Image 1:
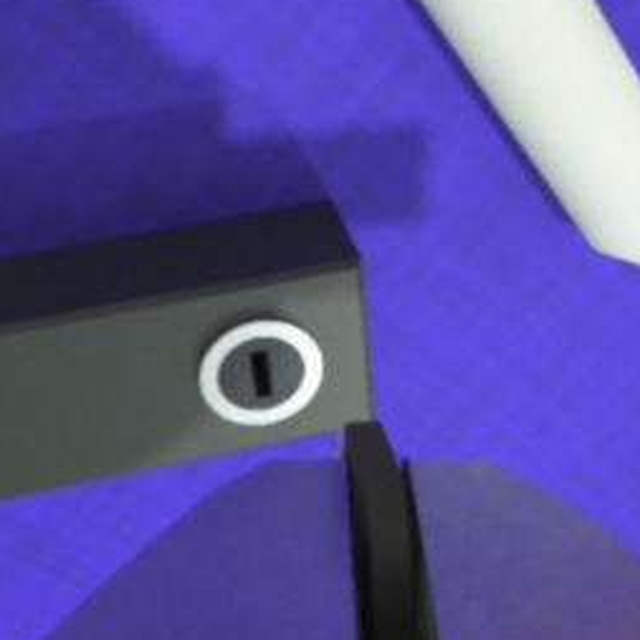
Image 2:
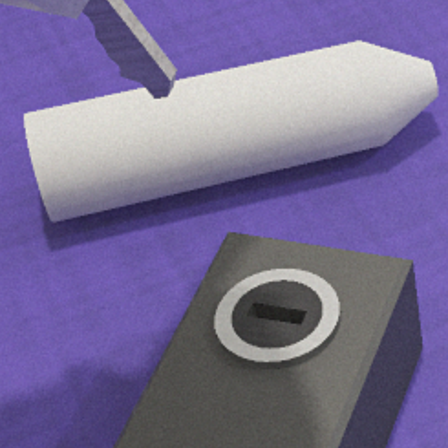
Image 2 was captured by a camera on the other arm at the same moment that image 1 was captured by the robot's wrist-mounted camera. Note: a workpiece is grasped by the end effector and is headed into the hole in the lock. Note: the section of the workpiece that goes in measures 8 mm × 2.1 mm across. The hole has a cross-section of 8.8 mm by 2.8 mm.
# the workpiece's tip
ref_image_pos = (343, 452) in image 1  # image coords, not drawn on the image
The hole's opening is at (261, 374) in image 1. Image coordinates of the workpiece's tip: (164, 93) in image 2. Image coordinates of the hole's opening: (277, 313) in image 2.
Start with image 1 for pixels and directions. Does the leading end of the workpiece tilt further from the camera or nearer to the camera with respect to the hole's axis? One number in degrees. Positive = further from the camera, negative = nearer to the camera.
22

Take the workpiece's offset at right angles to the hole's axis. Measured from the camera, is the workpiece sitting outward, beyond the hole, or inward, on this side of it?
Inward

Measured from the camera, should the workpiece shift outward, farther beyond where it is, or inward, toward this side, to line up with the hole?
Outward

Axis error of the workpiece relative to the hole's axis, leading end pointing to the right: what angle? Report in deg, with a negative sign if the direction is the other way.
2

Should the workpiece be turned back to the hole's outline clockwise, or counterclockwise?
counterclockwise

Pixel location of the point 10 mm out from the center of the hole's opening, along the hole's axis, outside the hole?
(272, 412)

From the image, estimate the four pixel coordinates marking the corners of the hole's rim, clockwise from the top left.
(249, 352), (267, 349), (273, 395), (256, 398)

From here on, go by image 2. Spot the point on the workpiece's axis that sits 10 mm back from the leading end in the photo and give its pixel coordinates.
(122, 41)

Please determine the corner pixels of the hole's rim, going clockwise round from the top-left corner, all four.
(253, 302), (307, 311), (301, 325), (246, 316)

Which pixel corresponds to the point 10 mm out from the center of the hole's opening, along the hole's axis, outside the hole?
(267, 268)

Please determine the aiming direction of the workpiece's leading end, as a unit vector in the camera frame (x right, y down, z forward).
[0.40, 0.65, 0.65]

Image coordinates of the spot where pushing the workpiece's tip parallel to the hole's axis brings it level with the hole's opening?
(210, 276)

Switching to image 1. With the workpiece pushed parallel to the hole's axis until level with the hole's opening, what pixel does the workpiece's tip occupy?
(285, 296)
